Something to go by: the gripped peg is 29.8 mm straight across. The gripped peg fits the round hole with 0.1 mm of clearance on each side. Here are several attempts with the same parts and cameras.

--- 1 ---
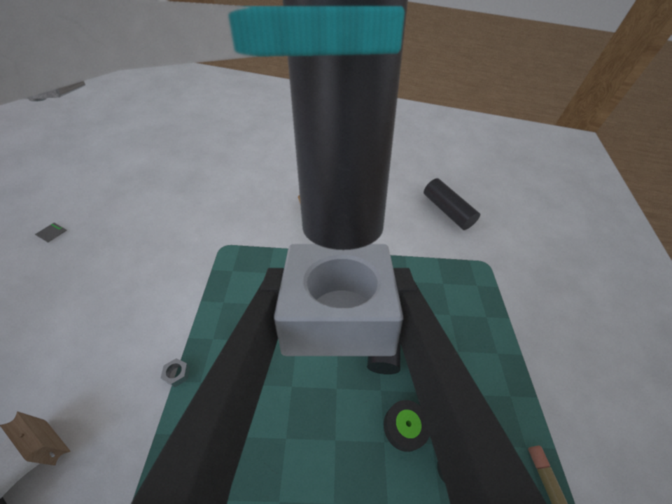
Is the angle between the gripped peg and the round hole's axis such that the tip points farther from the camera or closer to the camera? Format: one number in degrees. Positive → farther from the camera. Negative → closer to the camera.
0

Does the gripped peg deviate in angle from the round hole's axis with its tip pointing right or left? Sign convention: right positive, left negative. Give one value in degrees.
0

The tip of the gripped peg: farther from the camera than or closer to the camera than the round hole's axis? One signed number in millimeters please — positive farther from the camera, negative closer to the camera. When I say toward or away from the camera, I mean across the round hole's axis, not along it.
0
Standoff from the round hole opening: 27 mm

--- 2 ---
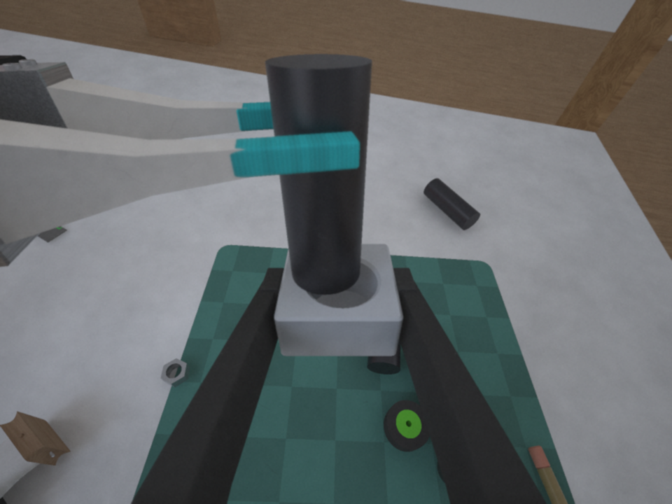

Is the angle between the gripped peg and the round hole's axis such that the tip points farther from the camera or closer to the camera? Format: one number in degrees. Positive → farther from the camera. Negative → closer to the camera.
0

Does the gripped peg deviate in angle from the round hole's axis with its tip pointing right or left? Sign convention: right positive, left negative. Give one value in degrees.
0

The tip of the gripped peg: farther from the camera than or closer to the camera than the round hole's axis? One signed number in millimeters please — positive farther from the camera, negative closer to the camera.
6
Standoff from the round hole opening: 0 mm

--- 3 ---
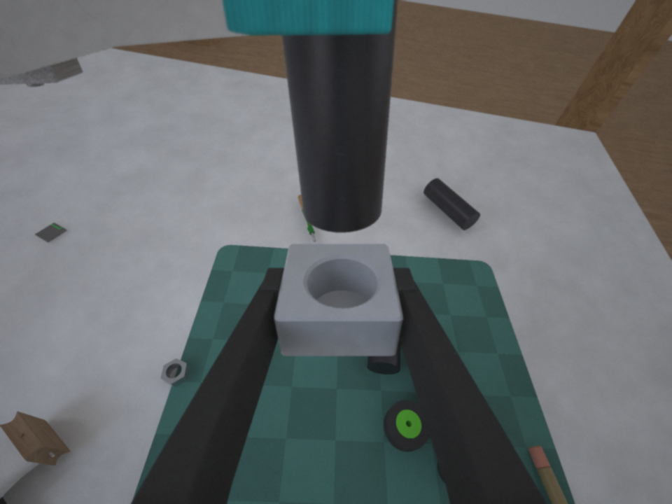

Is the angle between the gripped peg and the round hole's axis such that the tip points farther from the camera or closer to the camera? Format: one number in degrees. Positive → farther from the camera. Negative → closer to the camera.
3

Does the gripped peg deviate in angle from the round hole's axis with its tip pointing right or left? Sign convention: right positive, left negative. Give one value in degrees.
1

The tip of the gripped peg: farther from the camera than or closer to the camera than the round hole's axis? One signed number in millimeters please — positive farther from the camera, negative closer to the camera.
7
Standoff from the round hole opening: 30 mm

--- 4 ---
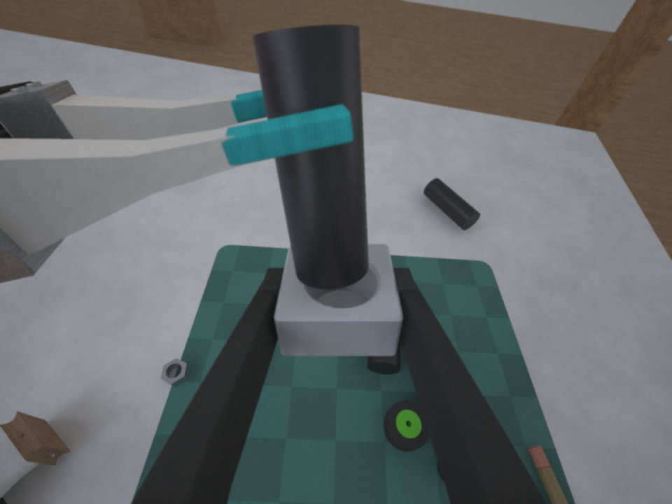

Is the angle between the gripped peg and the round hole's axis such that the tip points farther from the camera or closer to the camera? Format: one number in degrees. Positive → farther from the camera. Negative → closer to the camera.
-8

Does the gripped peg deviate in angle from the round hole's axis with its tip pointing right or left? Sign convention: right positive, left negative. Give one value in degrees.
5

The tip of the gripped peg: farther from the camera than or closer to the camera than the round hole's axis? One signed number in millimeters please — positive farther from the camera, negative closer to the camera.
-1
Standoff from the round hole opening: 7 mm

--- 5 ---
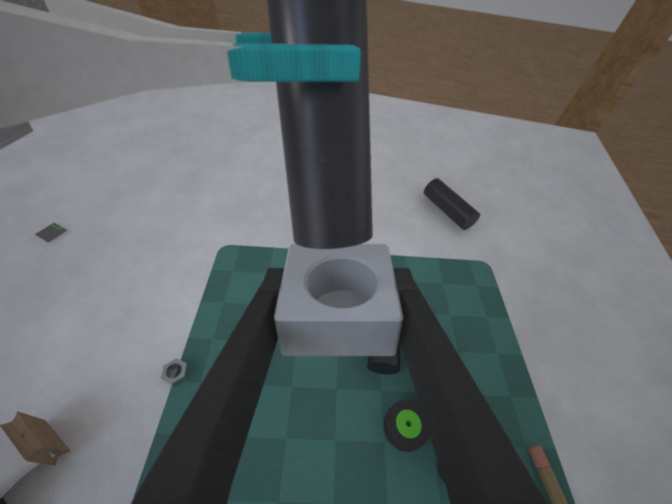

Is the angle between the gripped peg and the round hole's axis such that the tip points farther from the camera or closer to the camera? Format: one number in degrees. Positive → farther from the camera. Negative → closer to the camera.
-19

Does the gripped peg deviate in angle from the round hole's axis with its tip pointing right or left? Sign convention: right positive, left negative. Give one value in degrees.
3

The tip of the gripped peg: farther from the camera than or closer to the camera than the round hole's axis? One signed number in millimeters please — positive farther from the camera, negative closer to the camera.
-1
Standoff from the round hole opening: 22 mm

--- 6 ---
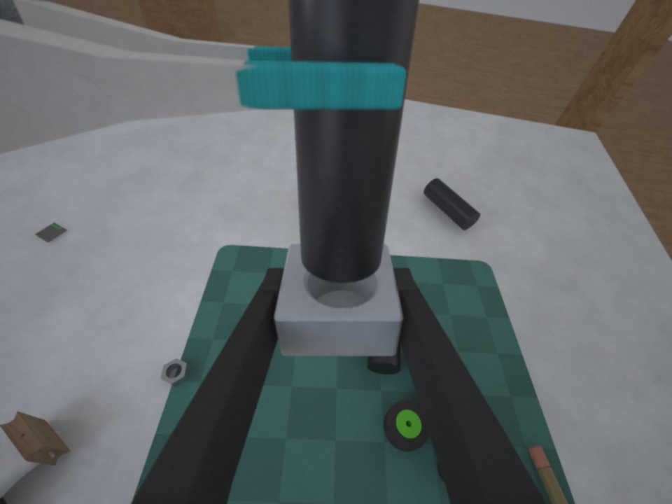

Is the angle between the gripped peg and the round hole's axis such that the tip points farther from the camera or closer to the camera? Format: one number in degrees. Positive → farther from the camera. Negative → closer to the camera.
-2

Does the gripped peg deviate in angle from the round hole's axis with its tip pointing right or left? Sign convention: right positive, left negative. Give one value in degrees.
-2

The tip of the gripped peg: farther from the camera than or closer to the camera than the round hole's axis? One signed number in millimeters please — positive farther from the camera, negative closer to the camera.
-6
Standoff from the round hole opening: 17 mm

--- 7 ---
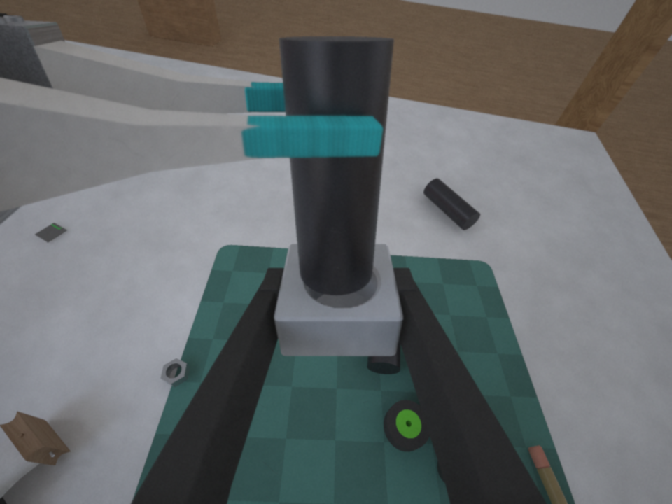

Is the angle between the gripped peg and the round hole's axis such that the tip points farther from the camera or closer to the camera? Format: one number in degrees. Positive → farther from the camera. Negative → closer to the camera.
-2

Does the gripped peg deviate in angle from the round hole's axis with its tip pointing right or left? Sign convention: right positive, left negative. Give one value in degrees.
0

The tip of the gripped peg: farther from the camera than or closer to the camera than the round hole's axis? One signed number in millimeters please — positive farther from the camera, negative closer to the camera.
0
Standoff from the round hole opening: 6 mm

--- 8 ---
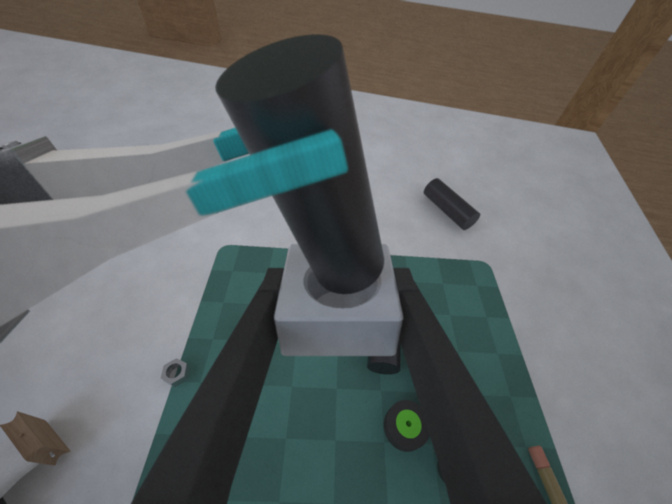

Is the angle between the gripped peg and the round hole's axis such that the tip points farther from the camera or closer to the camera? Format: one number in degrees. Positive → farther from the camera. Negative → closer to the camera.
15

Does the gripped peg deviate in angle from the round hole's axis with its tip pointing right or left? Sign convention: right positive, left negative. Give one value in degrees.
13

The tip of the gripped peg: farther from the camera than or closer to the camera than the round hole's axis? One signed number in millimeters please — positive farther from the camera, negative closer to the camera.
3
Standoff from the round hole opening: 6 mm
